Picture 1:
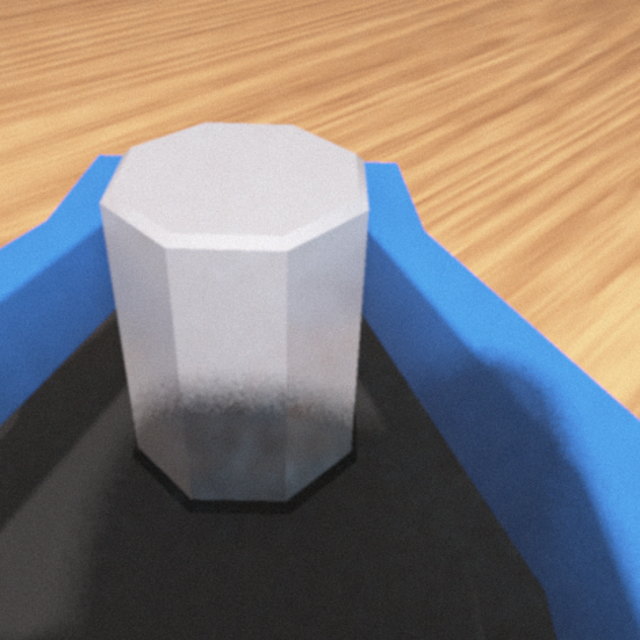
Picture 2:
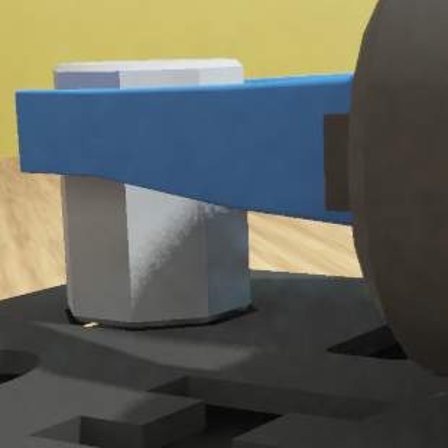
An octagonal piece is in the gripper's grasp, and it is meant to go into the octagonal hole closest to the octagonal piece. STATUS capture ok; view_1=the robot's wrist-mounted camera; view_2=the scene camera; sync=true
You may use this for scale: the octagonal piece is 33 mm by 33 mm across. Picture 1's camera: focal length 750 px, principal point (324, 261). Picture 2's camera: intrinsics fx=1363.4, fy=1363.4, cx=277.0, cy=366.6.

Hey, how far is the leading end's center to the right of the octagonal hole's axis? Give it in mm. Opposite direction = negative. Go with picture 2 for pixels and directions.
-0.3

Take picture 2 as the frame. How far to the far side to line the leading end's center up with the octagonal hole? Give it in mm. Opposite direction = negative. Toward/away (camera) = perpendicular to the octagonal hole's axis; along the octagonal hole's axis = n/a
-0.1
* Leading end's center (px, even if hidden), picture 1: (248, 421)
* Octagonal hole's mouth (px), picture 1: (249, 424)
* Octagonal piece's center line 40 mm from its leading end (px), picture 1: (240, 211)
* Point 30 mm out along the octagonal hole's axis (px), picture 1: (243, 274)
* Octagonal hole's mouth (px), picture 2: (160, 310)
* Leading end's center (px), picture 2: (158, 309)
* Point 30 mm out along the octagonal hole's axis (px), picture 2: (152, 150)
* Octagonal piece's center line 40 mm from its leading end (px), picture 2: (148, 94)
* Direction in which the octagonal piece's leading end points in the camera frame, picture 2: [0.03, 0.97, 0.23]
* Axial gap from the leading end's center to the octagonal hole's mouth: 0.2 mm
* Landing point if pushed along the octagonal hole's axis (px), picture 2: (158, 310)
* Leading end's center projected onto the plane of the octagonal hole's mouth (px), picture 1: (248, 422)
